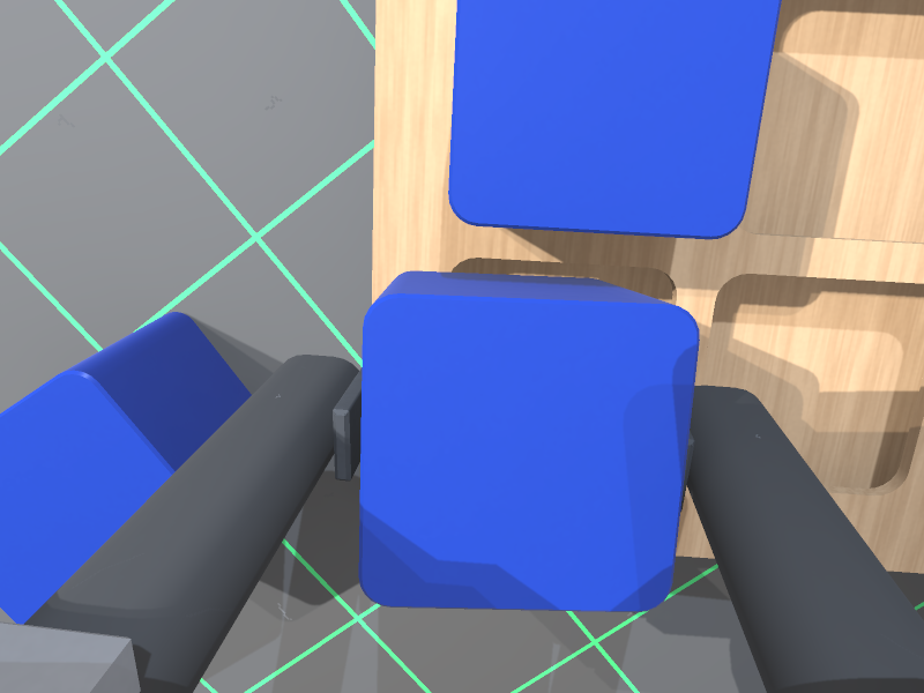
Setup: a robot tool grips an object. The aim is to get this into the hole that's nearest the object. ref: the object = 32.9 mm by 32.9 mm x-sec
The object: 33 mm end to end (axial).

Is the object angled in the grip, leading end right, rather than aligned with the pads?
no

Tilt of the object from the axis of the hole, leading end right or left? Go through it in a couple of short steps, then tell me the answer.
Leading end at (496,383)
30 mm back along its center line: (521,452)
If it were straight, that would be at (498,477)
The difference has a component of 26.5 px right
At about 9.52 px/mm, that's 26.5 / 9.52 = 2.8 mm
Its rear end leans asin(2.8 / 30) = 5° that way, so its leading end points left
Answer: left

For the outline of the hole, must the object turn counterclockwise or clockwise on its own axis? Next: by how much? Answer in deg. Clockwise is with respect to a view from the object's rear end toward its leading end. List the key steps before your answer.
Across its leading end, its midline runs from (387,380) to (605,387)
Matched to the hole, that would run from (387,379) to (605,388)
So it's rolled about 1° counterclockwise
Answer: clockwise, 1°

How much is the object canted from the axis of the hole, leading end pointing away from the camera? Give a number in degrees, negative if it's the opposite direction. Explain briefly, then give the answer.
Leading end at (496,383)
30 mm back along its center line: (521,452)
If it were straight, that would be at (498,477)
The difference has a component of 20.3 px closer to the camera
At about 8.71 px/mm, that's 20.3 / 8.71 = 2.3 mm
Its rear end leans asin(2.3 / 30) = 4° that way, so its leading end points farther from the camera
Answer: 4

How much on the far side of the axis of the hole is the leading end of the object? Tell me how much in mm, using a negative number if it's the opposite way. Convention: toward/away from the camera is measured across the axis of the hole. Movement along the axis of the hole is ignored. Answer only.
-1.6

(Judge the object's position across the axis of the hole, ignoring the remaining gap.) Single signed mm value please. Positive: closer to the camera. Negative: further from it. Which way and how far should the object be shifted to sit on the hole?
-1.6
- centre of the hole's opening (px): (553,372)
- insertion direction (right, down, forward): [0.04, -0.27, 0.96]
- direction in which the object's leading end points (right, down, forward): [-0.03, -0.18, 0.98]
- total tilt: 7°
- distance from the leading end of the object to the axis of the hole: 9.0 mm
